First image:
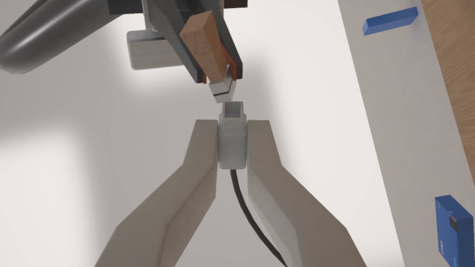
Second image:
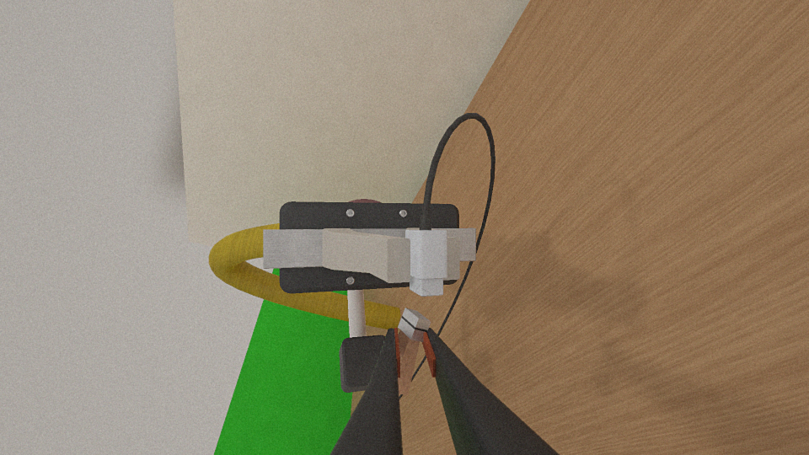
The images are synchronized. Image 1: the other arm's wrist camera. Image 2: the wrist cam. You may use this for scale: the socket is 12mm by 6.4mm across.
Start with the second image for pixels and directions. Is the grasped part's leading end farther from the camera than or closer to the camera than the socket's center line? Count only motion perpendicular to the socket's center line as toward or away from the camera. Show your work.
The second image: tip at (417, 314), socket at (425, 292)
The first image: tip at (227, 93), socket at (232, 109)
Let g be the gap along the axis, d the offset away from the second image's camera, and s the offset to the right in the second image
s ≈ -3.1 mm
In the second image it looks 8.5 mm out along the axis: 0.98 g - 0.2 d = 8.5
In the first image it looks -2.0 mm across the axis (right is positive): 0.34 d + 0.94 s = -2.0
Solving: g = 9.2 mm, d = 2.7 mm
=> farther

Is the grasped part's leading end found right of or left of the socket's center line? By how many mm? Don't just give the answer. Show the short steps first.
Tip at (417, 314), socket at (425, 292)
Gap along the axis ≈ 9.2 mm
Pushed straight in, it lands at (417, 291)
Its miss has a component of 7.9 px left
Scale that way ≈ 2.57 px/mm
Offset = 7.9 / 2.57 = 3.1 mm
=> 3.1 mm left

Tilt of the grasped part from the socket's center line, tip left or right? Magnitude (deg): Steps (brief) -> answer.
Tip at (417, 314)
10 mm back along its center line: (408, 338)
If it were straight, that would be at (417, 339)
The difference has a component of 9.0 px left
At about 2.54 px/mm, that's 9.0 / 2.54 = 3.5 mm
Its back end leans asin(3.5 / 10) = 20° that way, so its tip points right
=> 20 degrees right

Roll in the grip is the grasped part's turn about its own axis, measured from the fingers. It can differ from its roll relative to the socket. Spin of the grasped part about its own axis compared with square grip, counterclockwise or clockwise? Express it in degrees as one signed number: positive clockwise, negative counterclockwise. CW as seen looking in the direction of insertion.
25
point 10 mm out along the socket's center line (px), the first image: (232, 87)
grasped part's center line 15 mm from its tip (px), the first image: (212, 58)
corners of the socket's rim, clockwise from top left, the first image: (224, 102), (240, 102), (240, 117), (224, 117)
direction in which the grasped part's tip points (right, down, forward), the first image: [0.34, 0.73, 0.60]
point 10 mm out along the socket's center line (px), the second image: (425, 318)
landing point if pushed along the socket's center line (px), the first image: (227, 114)

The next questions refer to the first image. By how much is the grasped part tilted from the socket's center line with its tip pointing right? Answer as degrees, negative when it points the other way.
20

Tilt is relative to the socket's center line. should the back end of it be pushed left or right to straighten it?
right
